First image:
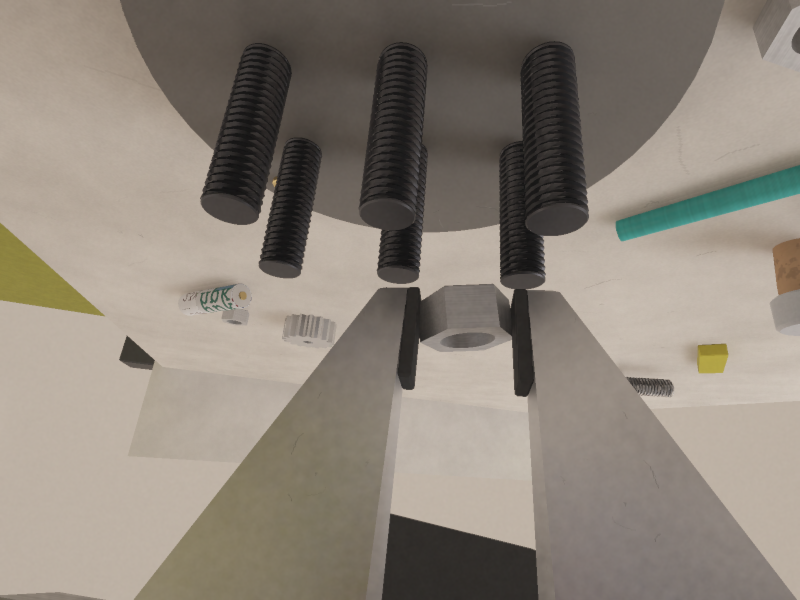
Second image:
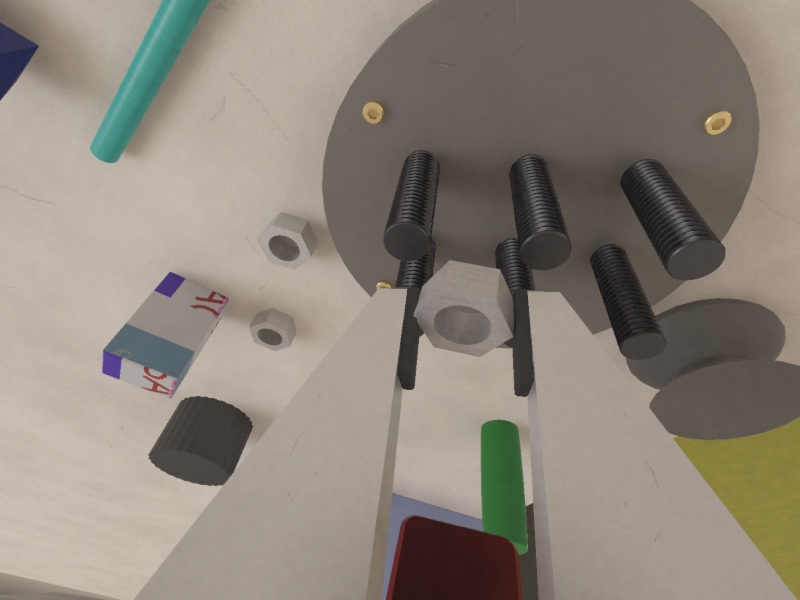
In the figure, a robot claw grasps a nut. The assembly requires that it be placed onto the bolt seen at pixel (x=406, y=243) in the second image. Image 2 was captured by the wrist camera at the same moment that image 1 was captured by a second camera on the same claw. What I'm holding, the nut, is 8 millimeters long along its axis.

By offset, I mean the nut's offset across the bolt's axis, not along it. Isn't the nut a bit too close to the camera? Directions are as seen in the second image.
No

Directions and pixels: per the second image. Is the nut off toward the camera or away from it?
away

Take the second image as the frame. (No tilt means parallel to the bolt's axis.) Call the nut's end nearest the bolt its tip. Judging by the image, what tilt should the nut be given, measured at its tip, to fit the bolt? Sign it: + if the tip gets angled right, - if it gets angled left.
-7°

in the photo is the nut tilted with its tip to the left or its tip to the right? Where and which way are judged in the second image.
right

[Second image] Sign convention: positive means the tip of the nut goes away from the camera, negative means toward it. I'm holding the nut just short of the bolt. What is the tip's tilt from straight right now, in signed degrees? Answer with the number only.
-2

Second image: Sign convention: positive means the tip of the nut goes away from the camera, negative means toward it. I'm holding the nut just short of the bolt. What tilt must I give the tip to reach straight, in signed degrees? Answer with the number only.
2

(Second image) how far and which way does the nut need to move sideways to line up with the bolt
13.5 mm left

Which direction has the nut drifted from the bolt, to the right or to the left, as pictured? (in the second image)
It has drifted to the right.

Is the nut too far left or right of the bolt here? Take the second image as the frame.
right
